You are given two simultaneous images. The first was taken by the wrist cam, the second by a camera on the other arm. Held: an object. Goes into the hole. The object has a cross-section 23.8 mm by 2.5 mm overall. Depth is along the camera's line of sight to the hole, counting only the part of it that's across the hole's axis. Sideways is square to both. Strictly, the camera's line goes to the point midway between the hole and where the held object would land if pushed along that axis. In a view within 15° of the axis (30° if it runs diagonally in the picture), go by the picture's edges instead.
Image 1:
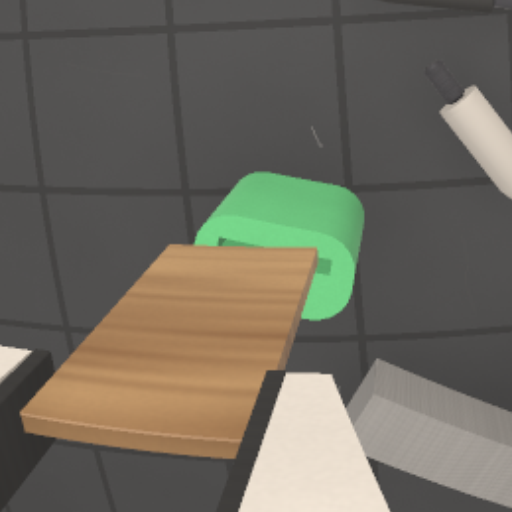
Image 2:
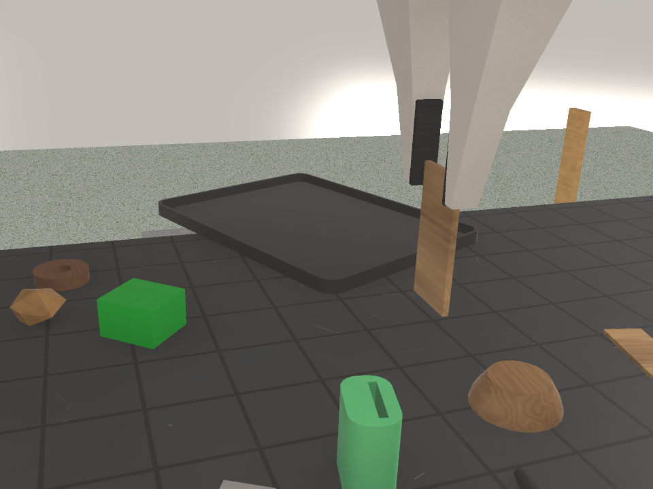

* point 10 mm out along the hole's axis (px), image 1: [265, 274]
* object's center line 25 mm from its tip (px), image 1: [201, 322]
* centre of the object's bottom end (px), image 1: [242, 253]
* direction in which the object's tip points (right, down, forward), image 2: [-0.04, 0.94, 0.35]
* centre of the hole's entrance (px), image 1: [273, 256]
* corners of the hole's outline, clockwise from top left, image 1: [218, 236], [332, 259], [329, 275], [216, 252]
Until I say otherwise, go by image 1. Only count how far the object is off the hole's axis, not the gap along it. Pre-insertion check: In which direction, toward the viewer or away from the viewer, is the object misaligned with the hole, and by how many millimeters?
Toward the viewer, 16.6 mm
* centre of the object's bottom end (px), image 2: [430, 302]
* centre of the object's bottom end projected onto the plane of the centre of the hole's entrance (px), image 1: [285, 182]
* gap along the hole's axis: 41.8 mm
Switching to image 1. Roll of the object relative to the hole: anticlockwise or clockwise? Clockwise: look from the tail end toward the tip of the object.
anticlockwise
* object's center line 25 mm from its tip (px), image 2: [436, 240]
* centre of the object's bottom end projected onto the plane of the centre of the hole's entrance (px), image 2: [420, 397]
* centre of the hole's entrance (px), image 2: [377, 399]
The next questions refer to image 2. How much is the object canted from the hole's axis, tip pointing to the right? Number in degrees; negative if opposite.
0
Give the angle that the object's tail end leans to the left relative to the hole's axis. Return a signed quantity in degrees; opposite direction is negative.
0
